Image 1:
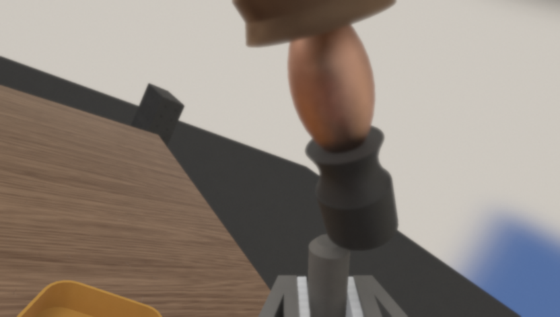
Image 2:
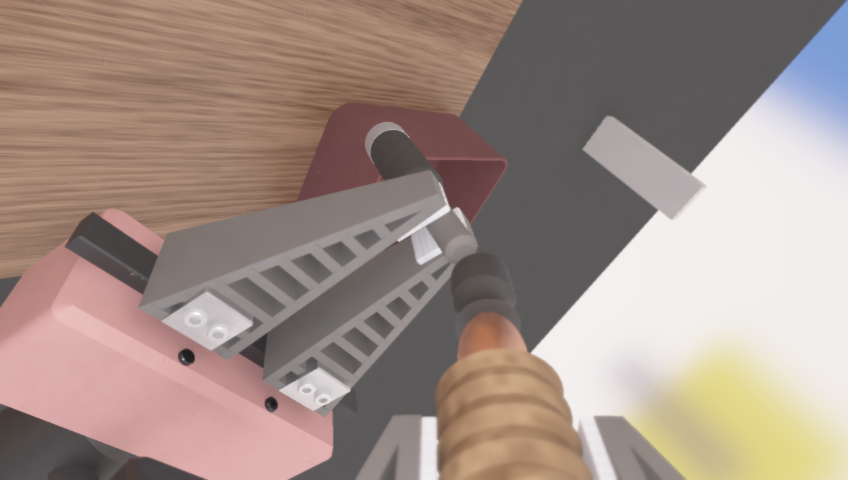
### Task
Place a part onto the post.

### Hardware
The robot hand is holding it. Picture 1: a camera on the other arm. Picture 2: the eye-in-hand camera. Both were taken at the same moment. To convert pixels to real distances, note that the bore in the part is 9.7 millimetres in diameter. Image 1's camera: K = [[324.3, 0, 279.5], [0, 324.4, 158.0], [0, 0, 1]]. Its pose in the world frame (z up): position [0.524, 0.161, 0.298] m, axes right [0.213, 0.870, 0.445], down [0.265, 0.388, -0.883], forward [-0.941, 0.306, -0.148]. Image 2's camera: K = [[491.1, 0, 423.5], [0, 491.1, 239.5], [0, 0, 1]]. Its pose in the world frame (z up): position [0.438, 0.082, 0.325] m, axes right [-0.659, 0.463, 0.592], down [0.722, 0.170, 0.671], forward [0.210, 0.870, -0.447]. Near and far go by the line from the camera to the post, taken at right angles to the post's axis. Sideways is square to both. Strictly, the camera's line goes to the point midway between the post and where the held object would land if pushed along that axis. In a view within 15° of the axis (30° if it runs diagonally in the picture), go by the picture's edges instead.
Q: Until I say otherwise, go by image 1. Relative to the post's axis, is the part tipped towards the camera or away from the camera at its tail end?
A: towards

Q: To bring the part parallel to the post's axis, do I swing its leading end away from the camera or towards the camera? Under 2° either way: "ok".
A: towards

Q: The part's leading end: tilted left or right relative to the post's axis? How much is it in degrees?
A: 13° right

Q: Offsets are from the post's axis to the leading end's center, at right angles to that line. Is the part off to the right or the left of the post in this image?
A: The right

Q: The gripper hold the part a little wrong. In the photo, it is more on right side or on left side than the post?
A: Right side
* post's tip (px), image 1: (329, 240)
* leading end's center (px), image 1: (361, 225)
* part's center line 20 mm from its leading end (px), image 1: (344, 148)
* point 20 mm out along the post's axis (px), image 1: (333, 156)
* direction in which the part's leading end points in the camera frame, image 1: [0.28, 0.84, 0.46]
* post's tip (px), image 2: (463, 253)
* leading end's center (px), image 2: (480, 278)
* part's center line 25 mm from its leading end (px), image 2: (489, 336)
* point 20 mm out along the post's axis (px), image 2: (496, 299)
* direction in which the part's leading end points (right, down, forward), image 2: [0.02, -0.45, 0.89]
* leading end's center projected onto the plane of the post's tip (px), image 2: (473, 269)
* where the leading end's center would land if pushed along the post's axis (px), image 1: (359, 241)

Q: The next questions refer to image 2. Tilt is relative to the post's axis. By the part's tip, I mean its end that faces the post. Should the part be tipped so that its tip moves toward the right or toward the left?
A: Its tip should move toward the left.

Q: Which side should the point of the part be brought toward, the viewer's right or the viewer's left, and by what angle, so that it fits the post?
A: The viewer's left, 13°
